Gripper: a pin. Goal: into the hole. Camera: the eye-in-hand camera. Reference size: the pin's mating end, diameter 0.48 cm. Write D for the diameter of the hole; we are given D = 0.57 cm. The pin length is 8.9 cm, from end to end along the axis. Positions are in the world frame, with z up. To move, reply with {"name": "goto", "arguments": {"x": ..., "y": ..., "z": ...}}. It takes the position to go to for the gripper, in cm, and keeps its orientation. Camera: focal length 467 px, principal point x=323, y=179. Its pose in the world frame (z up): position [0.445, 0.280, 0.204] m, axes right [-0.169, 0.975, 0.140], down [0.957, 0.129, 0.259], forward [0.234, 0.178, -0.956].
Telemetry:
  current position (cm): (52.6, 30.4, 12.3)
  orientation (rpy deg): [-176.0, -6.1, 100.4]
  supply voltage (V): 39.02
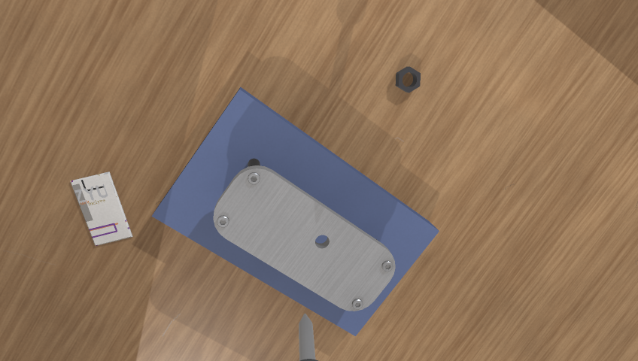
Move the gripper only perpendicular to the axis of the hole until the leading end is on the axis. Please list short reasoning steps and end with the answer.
Now at (52.6, 30.4, 12.3)
Move by (-1.9, 0.6, 0.0)
x: 52.6 - 1.9 = 50.7
y: 30.4 + 0.6 = 31.0
z: 12.3 + 0.0 = 12.3
Final answer: {"name": "goto", "arguments": {"x": 50.7, "y": 31.0, "z": 12.3}}
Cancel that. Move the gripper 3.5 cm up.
{"name": "goto", "arguments": {"x": 52.6, "y": 30.4, "z": 15.8}}
